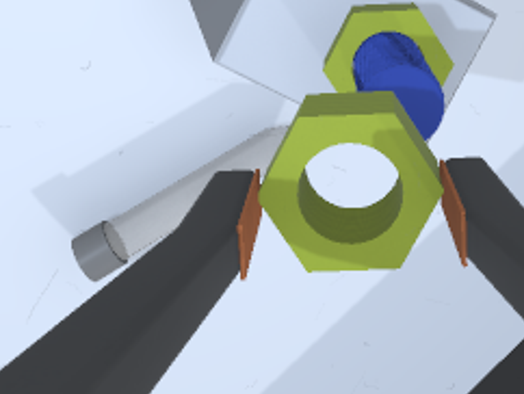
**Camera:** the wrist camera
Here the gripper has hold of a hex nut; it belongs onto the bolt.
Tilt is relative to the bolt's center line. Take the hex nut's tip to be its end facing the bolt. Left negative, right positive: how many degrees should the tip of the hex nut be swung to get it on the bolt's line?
-3°
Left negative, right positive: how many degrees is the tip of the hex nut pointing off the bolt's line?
3°
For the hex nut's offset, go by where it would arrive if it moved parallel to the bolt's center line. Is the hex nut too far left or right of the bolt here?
left
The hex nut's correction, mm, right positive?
12.9 mm
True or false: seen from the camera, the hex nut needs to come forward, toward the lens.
True
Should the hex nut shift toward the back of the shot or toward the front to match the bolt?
Toward the front
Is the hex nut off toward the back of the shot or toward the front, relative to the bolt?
Toward the back
